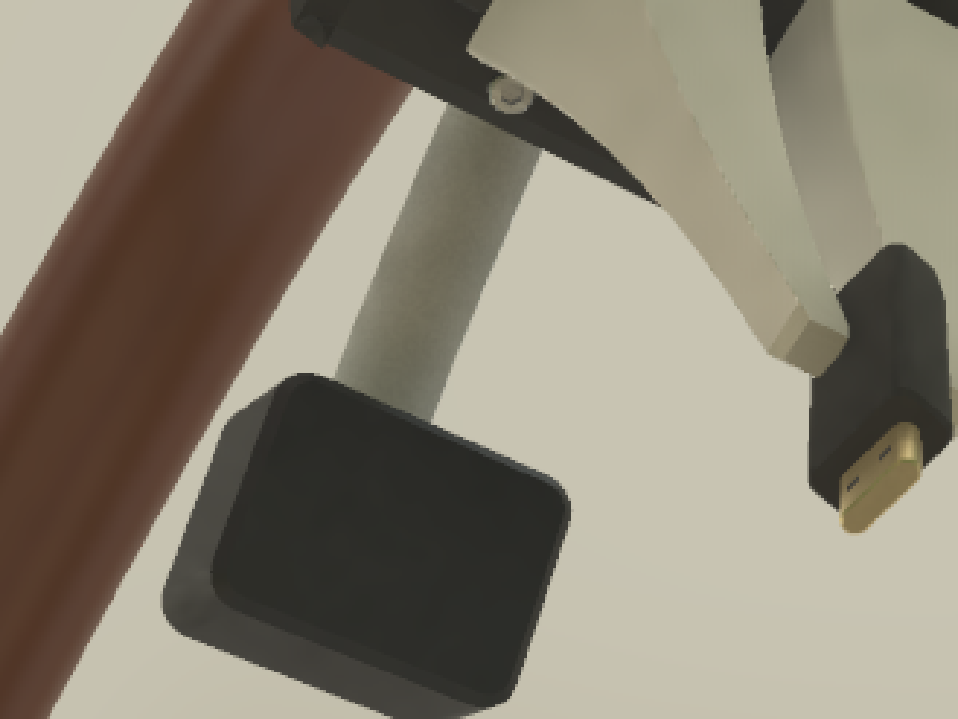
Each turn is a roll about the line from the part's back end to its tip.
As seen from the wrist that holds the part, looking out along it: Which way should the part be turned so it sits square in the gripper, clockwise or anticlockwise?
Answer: clockwise

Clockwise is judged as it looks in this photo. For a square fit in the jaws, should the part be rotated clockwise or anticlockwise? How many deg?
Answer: 11° anticlockwise
